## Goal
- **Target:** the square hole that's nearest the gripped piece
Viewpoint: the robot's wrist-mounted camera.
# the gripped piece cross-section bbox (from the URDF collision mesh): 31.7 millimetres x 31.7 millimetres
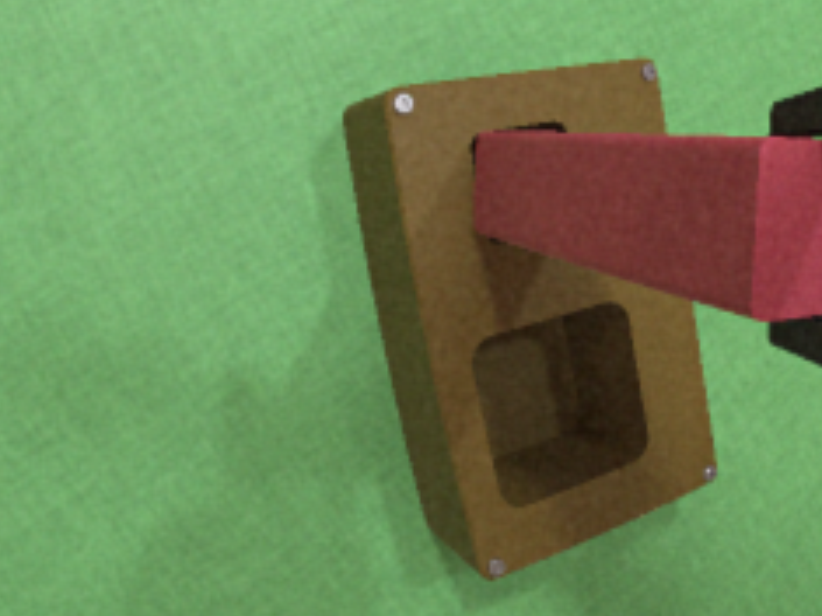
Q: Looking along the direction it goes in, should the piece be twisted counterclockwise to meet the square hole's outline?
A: Yes.
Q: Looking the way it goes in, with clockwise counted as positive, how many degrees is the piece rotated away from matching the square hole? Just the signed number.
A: +11
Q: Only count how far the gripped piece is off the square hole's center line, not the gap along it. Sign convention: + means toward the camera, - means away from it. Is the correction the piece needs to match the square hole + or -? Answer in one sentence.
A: The correction is -.
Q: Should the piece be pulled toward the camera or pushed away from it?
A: pushed
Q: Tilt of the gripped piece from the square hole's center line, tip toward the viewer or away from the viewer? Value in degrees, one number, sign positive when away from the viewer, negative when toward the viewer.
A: +4
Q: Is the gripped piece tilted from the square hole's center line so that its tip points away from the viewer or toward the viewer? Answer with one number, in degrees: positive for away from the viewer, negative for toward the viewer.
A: +4
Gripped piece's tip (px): [521, 183]
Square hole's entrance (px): [527, 181]
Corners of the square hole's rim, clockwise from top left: [468, 134], [565, 119], [582, 224], [487, 247]
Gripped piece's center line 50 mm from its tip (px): [599, 195]
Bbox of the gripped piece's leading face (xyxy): [472, 130, 569, 233]
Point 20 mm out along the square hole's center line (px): [558, 179]
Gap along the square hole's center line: 4 mm
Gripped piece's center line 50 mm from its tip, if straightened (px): [609, 179]
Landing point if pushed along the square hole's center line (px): [516, 183]
